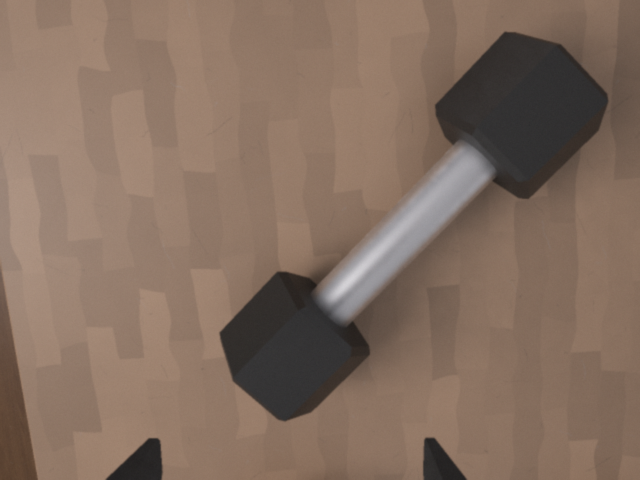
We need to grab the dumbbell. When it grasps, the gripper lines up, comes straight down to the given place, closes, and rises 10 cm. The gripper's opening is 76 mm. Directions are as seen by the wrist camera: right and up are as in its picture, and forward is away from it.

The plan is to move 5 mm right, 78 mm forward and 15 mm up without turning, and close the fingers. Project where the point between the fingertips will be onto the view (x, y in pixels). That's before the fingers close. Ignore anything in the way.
(312, 348)

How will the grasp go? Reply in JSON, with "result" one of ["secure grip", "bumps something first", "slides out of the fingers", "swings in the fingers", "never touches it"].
{"result": "slides out of the fingers"}
